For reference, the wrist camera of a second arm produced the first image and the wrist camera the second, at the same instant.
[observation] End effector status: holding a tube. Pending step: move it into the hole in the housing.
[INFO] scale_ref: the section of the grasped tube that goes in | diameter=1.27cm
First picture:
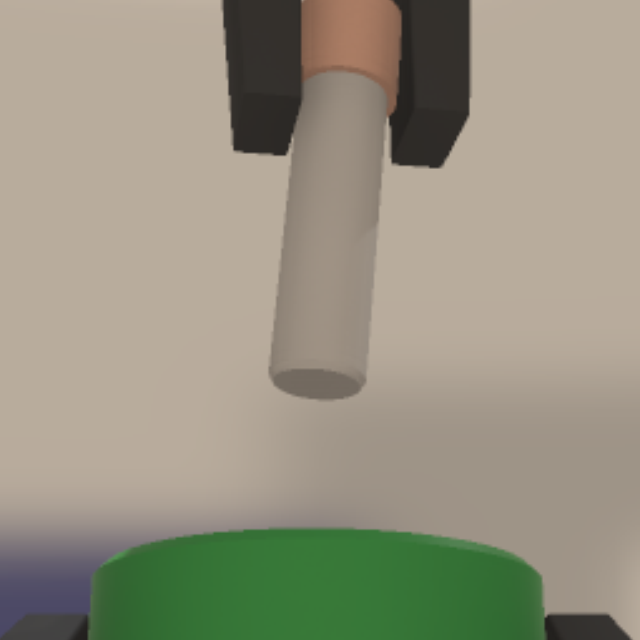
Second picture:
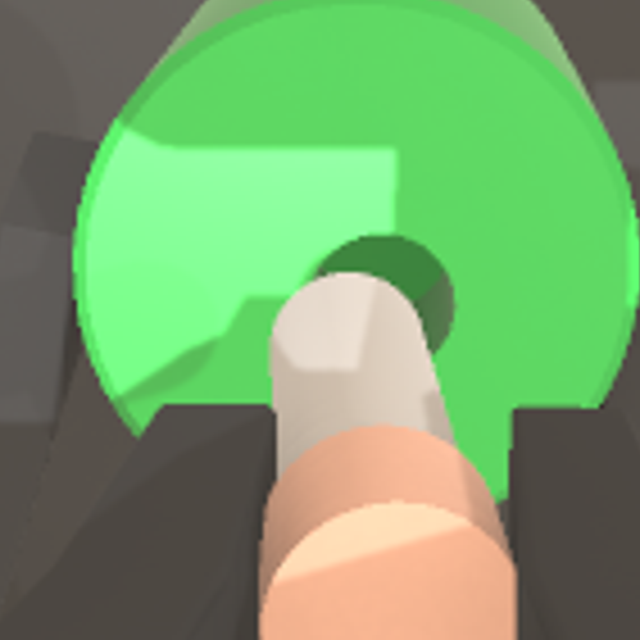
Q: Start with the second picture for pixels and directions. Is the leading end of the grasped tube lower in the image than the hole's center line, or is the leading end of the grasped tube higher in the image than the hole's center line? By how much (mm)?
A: 4 mm higher
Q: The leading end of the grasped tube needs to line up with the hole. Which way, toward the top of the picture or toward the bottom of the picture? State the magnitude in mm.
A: 4 mm down
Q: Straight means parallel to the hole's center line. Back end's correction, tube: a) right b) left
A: b
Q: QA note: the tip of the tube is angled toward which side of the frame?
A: Left
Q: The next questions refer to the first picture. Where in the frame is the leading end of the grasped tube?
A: [316, 384]
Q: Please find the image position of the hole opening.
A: [341, 571]
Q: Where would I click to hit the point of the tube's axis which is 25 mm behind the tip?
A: [332, 213]
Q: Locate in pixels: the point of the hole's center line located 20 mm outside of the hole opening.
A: [341, 413]
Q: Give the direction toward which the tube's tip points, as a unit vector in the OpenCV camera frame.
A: [-0.08, 0.94, -0.33]
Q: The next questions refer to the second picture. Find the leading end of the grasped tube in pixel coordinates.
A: [346, 343]
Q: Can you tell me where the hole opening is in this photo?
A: [381, 305]
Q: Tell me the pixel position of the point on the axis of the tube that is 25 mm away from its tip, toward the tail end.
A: [363, 444]
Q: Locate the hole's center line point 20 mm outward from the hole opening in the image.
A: [378, 367]
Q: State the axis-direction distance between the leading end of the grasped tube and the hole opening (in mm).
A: 25
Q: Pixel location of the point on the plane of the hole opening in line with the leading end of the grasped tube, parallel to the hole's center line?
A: [353, 269]
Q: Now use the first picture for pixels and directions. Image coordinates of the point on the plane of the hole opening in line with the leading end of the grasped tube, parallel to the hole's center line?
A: [314, 576]
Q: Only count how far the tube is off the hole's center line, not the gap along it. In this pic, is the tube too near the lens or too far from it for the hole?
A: Too far
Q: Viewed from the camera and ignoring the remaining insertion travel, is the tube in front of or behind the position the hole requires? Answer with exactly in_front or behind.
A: behind
